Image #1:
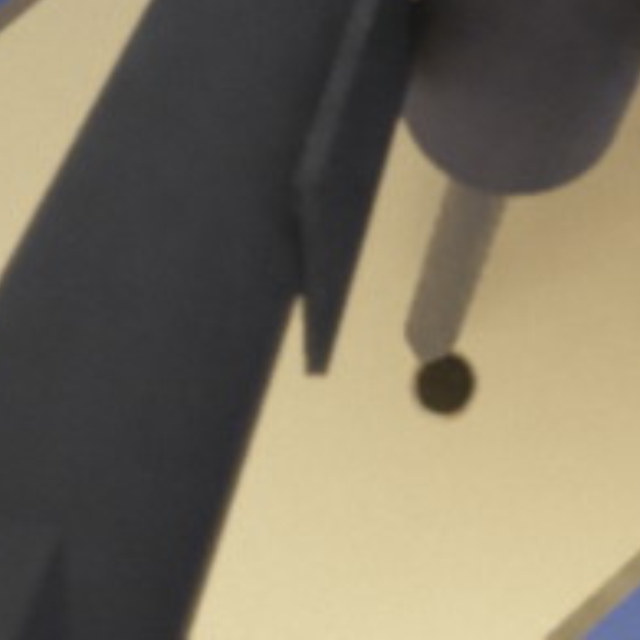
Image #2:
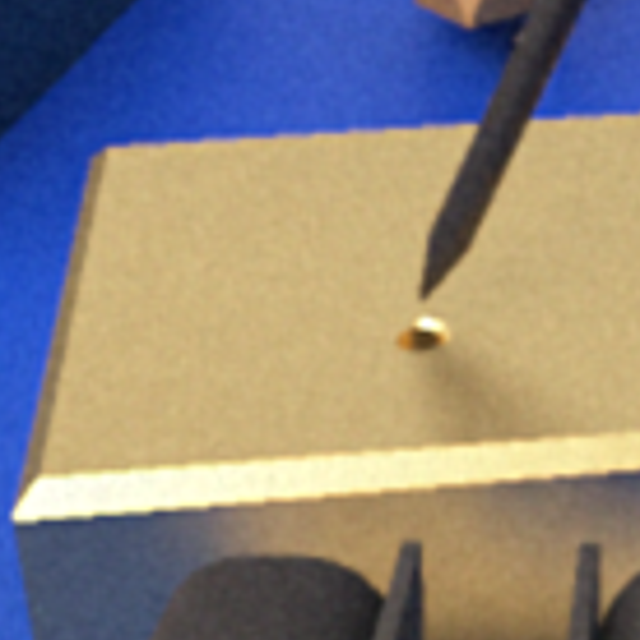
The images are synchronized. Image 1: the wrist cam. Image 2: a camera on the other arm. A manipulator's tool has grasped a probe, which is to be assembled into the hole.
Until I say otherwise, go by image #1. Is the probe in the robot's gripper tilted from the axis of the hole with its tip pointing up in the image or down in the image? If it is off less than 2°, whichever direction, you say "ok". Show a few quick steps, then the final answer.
Tip at (421, 360)
30 mm back along its center line: (482, 176)
If it were straight, that would be at (347, 445)
The difference has a component of 258.3 px up in the image
At about 18.8 px/mm, that's 258.3 / 18.8 = 13.7 mm
Its back end leans asin(13.7 / 30) = 27° that way, so its tip points down in the image
=> Down
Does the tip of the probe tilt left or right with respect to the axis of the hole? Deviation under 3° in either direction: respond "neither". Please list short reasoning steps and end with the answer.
Tip at (421, 360)
30 mm back along its center line: (482, 176)
If it were straight, that would be at (347, 445)
The difference has a component of 116.4 px right
At about 17.81 px/mm, that's 116.4 / 17.81 = 6.5 mm
Its back end leans asin(6.5 / 30) = 13° that way, so its tip points left
=> Left
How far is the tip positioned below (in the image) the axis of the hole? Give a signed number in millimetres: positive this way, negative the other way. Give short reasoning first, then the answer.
Tip at (421, 360), hole at (443, 384)
Gap along the axis ≈ 2.0 mm
Pushed straight in, it lands at (426, 355)
Its miss has a component of 29.3 px up in the image
Scale that way ≈ 15.54 px/mm
Offset = 29.3 / 15.54 = 1.9 mm
=> -1.9
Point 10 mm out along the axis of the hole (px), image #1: (424, 410)
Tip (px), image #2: (421, 300)
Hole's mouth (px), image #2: (420, 335)
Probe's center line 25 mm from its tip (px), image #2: (545, 36)
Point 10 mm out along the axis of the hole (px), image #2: (413, 232)
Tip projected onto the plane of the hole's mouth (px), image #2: (422, 321)
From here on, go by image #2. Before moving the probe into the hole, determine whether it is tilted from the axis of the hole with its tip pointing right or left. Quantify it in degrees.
Left, 28°
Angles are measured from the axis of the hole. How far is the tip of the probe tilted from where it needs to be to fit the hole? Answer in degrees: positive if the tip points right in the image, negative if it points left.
-28°
